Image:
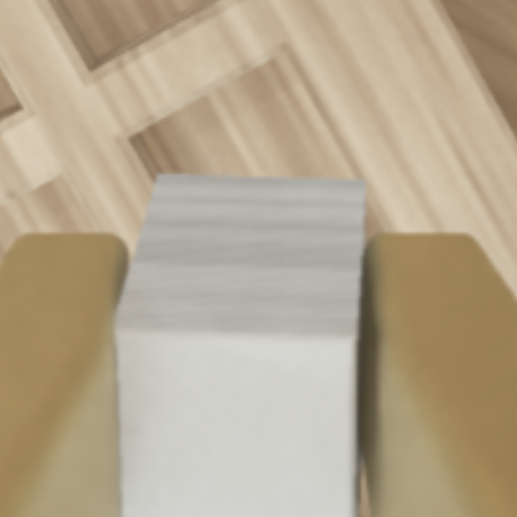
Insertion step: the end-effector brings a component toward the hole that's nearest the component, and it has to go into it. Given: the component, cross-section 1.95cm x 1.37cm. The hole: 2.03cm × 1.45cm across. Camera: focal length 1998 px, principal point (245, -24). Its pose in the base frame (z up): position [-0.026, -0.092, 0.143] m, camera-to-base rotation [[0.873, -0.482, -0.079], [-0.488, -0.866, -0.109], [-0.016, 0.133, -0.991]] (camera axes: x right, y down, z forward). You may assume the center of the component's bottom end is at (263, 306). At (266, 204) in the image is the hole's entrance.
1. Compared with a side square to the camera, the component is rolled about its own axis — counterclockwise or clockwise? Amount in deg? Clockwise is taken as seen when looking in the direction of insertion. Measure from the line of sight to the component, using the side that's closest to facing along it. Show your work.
Across its leading end, its midline runs from (161, 303) to (365, 310)
Square to the camera, that would run from (162, 290) to (363, 323)
So it's rolled about 8° counterclockwise
Answer: Counterclockwise, 8 degrees
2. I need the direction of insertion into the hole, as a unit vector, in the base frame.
[0.00, 0.00, -1.00]
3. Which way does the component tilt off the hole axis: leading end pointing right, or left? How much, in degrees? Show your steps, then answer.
Leading end at (263, 306)
20 mm back along its center line: (236, 473)
If it were straight, that would be at (260, 410)
The difference has a component of 23.7 px left
At about 17.4 px/mm, that's 23.7 / 17.4 = 1.4 mm
Its tail end leans asin(1.4 / 20) = 4° that way, so its leading end points right
Answer: Right, 4 degrees
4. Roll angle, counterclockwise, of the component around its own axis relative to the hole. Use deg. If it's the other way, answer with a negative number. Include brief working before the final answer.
Across its leading end, its midline runs from (161, 303) to (365, 310)
Matched to the hole, that would run from (175, 347) to (352, 264)
So it's rolled about 29° clockwise
Answer: -29
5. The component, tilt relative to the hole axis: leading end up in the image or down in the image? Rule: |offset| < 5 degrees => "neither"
Up
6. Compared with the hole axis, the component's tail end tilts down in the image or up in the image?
Down
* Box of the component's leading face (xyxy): [158, 171, 366, 436]
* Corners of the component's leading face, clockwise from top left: (158, 171), (366, 177), (363, 436), (165, 429)
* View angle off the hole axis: 14 degrees
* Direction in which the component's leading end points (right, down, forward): [0.08, -0.32, 0.94]
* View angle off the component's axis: 29 degrees
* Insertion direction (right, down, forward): [0.02, -0.13, 0.99]
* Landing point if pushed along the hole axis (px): (265, 205)
